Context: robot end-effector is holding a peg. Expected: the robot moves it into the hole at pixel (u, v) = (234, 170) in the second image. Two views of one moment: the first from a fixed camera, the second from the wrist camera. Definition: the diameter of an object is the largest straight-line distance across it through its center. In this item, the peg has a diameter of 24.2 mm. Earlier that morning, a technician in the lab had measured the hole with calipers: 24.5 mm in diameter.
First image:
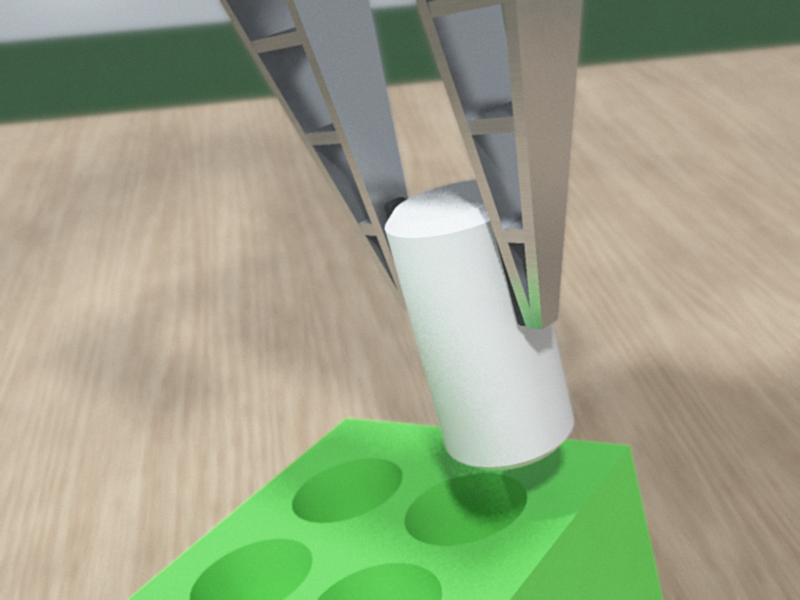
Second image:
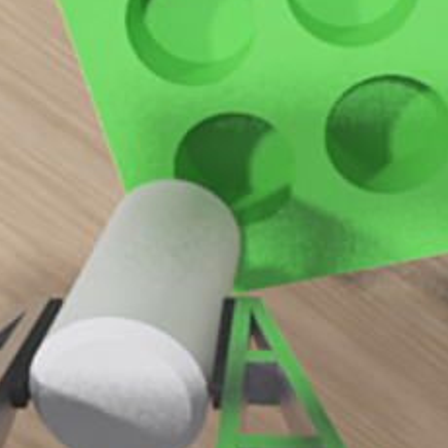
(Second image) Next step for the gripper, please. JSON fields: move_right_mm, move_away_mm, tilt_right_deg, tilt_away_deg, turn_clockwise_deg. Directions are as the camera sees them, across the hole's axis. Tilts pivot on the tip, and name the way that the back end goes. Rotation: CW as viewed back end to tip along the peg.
{"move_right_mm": 7.7, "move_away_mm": -9.7, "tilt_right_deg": 1, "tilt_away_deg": 0, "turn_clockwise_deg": 0}
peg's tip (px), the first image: (511, 439)
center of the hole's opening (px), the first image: (465, 507)
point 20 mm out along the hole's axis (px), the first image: (439, 417)
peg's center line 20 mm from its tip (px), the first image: (487, 344)
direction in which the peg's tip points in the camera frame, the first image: [0.25, 0.90, 0.35]
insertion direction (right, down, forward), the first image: [0.26, 0.91, 0.33]
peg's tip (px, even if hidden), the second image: (175, 235)
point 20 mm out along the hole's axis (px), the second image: (225, 216)
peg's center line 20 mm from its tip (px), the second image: (155, 293)
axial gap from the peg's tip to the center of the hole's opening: 13.6 mm
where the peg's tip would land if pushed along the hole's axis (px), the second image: (186, 203)
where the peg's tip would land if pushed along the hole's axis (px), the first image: (527, 501)
